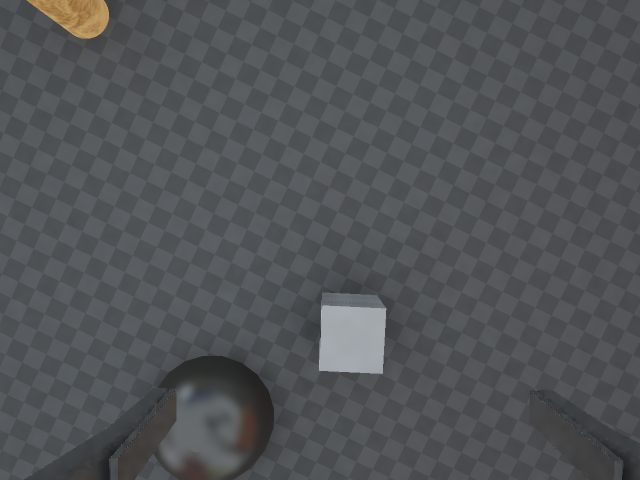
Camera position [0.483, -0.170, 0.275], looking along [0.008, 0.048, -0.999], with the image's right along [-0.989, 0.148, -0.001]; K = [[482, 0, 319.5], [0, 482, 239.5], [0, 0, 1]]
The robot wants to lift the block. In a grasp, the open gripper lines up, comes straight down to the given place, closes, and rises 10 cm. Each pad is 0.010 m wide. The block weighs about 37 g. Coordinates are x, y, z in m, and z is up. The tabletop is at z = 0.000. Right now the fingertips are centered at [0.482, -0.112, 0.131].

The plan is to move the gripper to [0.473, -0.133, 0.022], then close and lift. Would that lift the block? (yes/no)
no

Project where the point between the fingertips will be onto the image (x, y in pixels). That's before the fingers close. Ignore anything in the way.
[350, 282]

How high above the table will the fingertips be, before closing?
0.022 m
